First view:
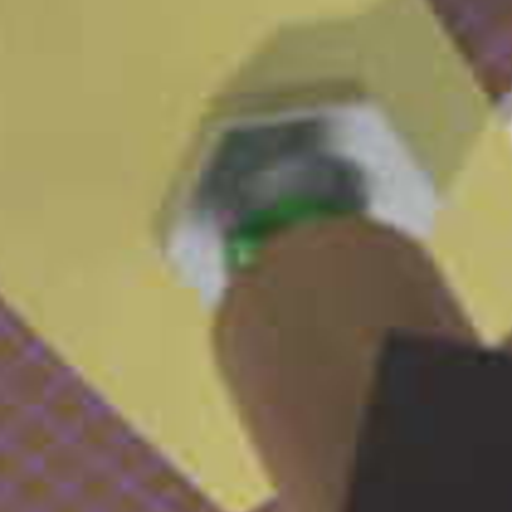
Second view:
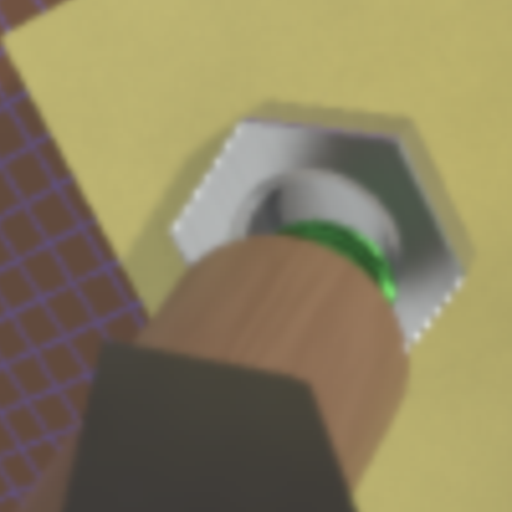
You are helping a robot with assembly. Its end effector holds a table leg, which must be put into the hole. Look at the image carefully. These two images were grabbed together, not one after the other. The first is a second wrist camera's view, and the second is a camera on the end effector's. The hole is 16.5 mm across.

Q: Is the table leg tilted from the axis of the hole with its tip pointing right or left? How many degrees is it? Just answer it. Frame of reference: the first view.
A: left, 2°
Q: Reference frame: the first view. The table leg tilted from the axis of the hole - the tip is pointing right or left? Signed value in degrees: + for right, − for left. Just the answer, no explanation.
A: -2
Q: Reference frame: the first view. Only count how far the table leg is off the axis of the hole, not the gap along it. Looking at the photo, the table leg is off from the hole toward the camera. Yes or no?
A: Yes
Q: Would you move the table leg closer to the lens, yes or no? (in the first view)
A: No
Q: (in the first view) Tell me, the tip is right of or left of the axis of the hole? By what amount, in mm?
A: left, 2.5 mm
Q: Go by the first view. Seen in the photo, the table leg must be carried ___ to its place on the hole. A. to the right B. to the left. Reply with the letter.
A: A
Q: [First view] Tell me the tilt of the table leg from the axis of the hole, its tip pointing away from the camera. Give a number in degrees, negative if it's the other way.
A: 3
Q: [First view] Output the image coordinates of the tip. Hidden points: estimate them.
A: (293, 255)
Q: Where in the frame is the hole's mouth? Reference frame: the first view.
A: (305, 229)
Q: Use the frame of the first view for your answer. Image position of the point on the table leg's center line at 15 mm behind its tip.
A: (330, 325)
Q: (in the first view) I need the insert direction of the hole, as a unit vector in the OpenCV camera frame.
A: [-0.33, -0.51, 0.80]
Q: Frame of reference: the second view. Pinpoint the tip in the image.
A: (325, 285)
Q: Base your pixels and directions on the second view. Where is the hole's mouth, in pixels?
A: (313, 255)
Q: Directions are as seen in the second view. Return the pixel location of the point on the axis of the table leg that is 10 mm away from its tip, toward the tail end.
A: (298, 328)
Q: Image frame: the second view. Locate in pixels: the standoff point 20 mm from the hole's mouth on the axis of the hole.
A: (260, 331)
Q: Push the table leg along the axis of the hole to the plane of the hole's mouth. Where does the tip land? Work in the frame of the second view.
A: (338, 264)
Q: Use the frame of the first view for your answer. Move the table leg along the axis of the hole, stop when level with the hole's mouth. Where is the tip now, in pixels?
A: (281, 229)
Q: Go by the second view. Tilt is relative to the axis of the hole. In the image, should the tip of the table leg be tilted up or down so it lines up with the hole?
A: down
